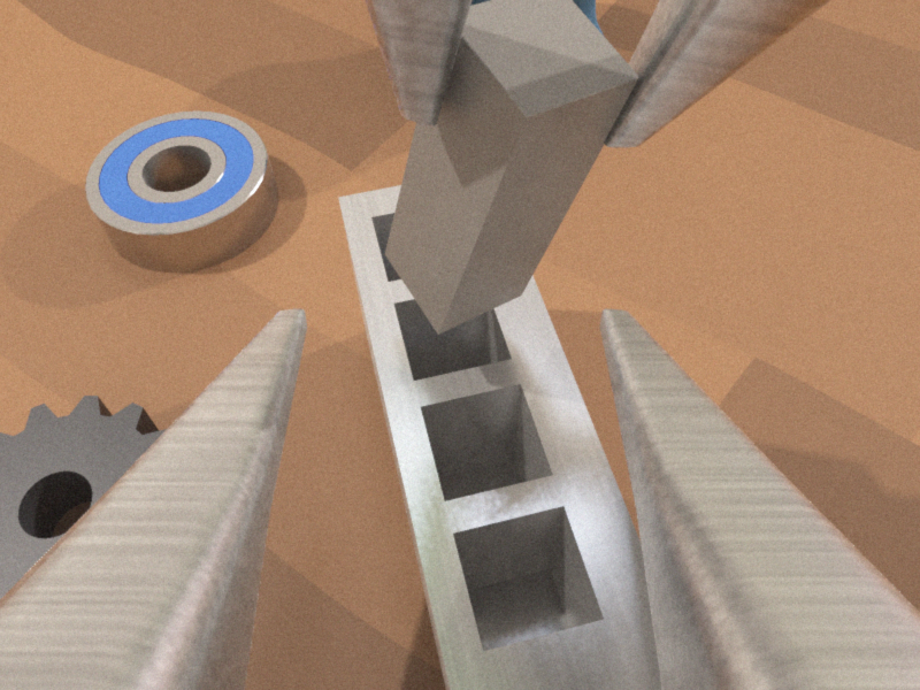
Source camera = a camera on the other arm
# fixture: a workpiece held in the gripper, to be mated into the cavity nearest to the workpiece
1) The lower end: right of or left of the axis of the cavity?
Right

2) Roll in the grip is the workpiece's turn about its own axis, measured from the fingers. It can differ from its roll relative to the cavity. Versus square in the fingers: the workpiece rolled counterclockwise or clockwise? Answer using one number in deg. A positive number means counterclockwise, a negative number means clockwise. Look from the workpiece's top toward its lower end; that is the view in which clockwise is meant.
30

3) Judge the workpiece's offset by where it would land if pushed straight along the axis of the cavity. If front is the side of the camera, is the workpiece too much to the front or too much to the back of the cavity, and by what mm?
Too much to the back, 1.5 mm.

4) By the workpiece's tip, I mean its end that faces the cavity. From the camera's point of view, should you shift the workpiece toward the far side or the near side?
The near side

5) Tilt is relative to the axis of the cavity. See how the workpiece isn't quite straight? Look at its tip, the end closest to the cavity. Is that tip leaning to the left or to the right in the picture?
Left

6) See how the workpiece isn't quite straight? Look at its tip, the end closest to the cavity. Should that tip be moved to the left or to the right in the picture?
Right

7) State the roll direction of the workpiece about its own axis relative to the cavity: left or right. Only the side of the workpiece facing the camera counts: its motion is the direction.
Right

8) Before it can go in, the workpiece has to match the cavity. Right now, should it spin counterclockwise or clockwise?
clockwise

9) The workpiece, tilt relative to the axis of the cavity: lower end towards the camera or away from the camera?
Away

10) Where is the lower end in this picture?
[453, 275]

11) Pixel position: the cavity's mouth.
[451, 330]

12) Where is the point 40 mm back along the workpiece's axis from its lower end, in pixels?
[531, 74]

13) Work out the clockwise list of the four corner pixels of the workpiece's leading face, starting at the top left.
[384, 254], [467, 221], [521, 295], [438, 334]

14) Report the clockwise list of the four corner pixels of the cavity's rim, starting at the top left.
[393, 303], [485, 284], [512, 359], [413, 381]

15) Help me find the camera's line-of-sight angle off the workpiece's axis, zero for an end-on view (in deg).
36°

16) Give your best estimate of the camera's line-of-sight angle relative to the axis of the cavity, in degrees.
36°

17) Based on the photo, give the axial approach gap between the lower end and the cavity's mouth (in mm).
12.1 mm

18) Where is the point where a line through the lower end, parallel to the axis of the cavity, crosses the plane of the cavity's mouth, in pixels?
[455, 323]

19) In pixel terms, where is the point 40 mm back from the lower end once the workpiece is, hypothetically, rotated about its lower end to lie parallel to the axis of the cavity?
[443, 39]

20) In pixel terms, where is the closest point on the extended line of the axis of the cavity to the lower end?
[448, 283]
